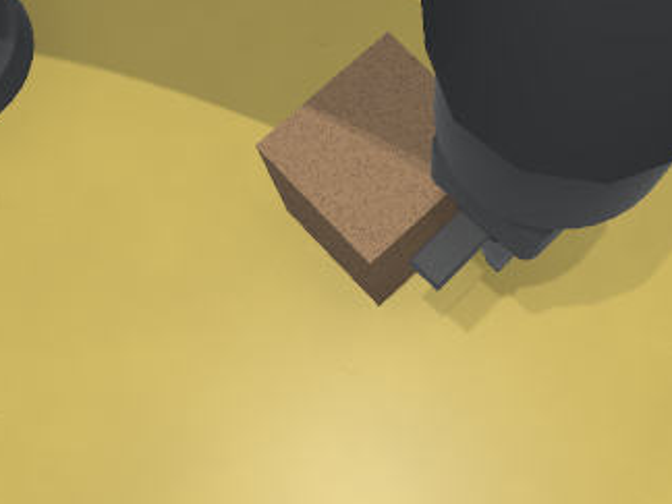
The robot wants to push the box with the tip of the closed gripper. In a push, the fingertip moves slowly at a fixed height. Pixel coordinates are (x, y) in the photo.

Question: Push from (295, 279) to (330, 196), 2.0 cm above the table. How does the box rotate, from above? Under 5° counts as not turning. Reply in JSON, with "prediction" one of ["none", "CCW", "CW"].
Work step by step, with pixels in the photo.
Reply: In the photo, it goes mostly up.
The center of mass is at (383, 180). Projected to the push's height, it's at (384, 194).
The push's line passes left of the center of mass.
Pushing up, left of the center of mass, turns it clockwise.
Answer: {"prediction": "CW"}
